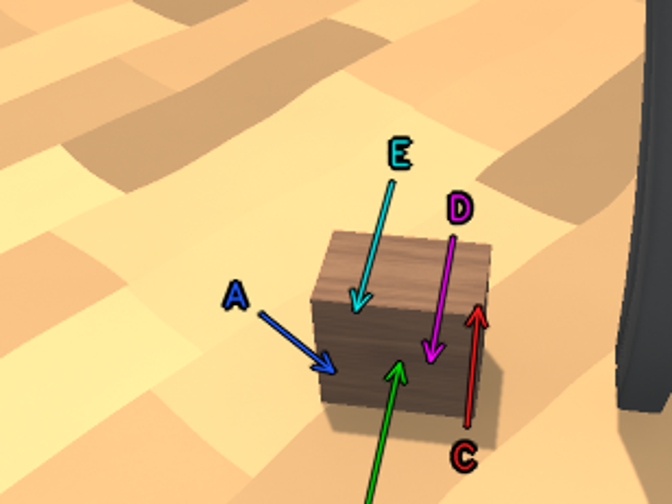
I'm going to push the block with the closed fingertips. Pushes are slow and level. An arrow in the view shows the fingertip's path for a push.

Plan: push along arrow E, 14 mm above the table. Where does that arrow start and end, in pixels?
From [392, 182] to [356, 309]

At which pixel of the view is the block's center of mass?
[404, 325]

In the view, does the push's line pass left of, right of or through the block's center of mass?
Left of it

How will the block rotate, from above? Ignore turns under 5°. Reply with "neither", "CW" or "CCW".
CCW
